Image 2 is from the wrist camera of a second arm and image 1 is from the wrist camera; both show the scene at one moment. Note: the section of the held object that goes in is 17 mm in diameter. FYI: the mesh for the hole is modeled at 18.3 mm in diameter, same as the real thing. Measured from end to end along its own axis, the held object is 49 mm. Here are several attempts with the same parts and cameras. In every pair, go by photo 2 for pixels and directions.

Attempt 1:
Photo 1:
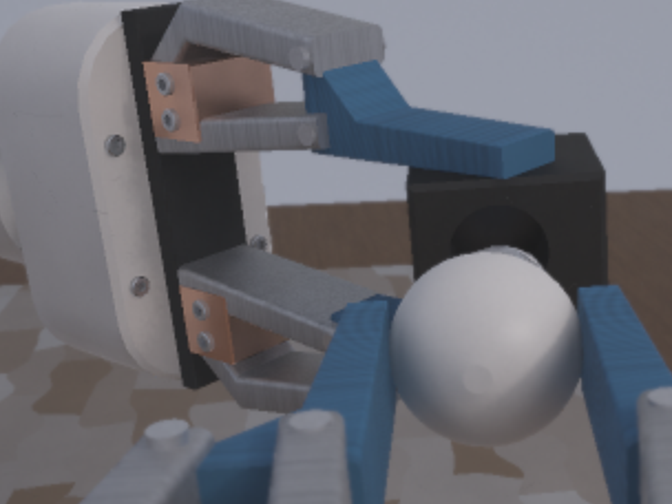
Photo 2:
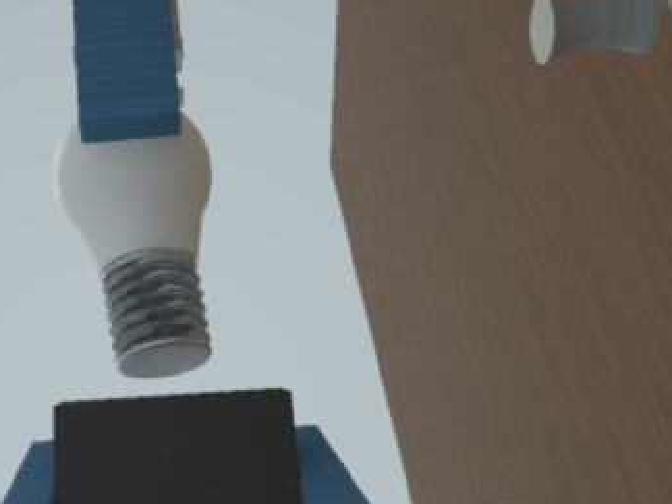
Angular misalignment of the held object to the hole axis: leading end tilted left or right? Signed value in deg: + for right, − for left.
6

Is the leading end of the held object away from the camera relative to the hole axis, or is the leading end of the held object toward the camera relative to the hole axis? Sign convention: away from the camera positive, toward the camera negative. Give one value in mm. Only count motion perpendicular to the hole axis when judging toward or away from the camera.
0

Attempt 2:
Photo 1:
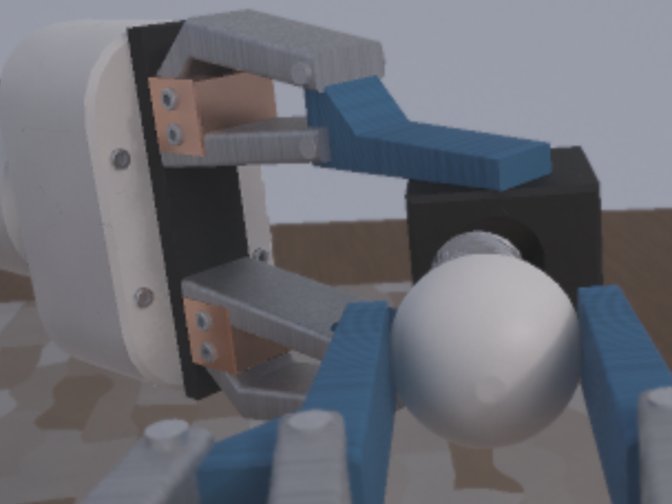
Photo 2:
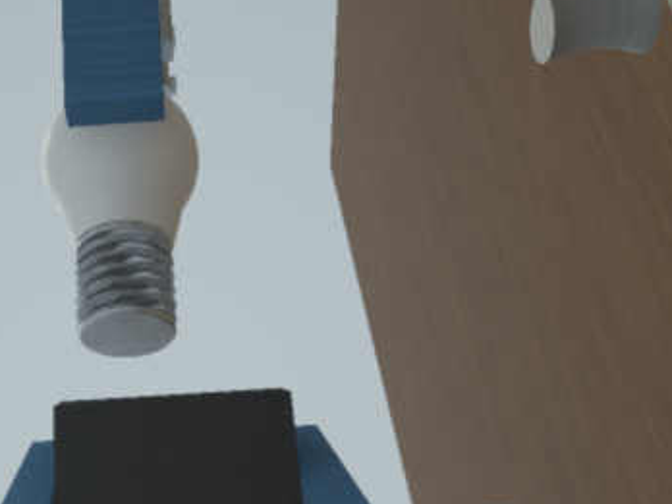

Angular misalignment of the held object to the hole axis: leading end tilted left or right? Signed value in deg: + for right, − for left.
0

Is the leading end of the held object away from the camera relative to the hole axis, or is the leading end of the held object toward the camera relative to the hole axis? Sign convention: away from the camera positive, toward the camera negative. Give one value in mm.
-3

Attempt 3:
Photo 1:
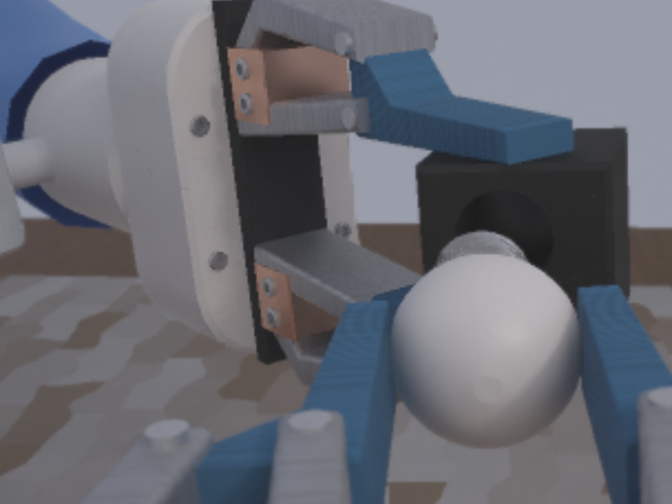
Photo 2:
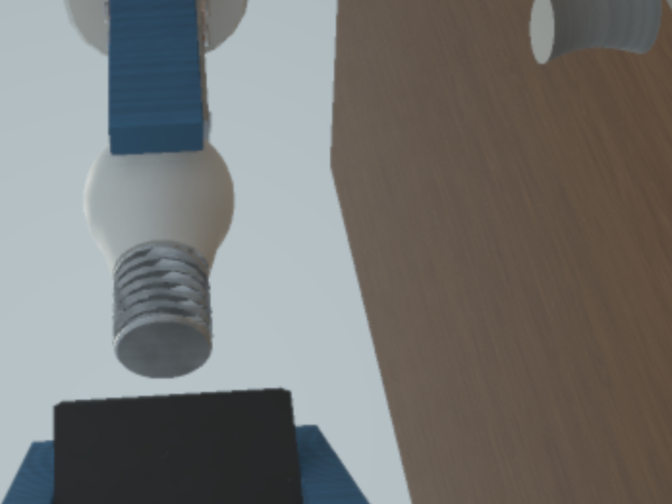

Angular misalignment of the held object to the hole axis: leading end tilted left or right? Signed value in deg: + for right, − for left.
-1

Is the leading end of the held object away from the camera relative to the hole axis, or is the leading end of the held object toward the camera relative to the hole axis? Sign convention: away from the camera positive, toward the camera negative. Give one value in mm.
-2

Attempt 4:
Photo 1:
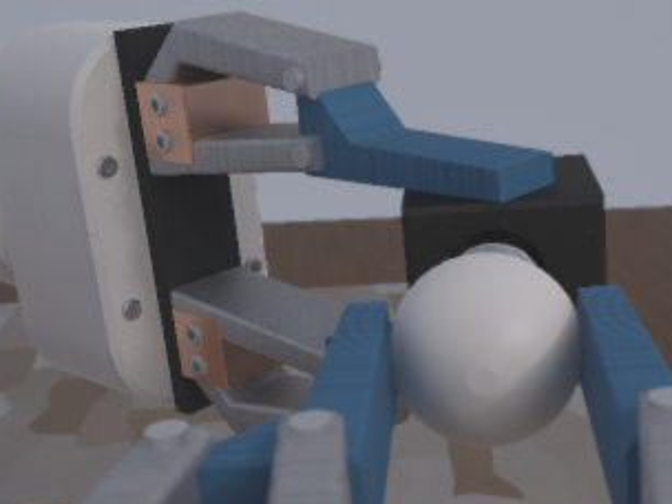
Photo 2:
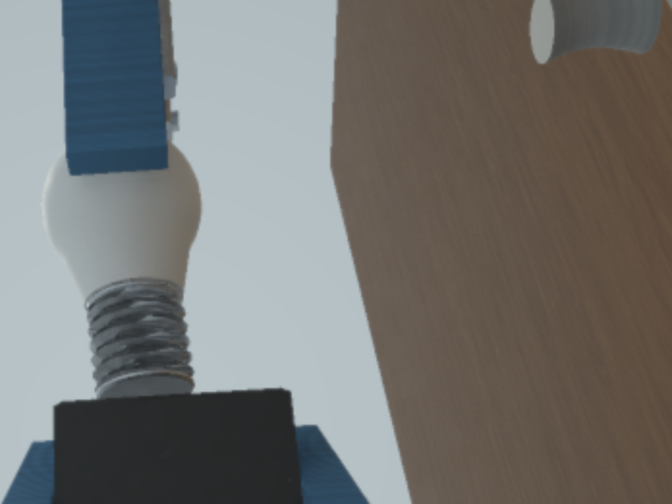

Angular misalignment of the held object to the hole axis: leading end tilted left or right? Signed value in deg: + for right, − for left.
4

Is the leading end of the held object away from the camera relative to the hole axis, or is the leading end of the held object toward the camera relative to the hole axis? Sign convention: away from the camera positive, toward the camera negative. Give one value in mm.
0
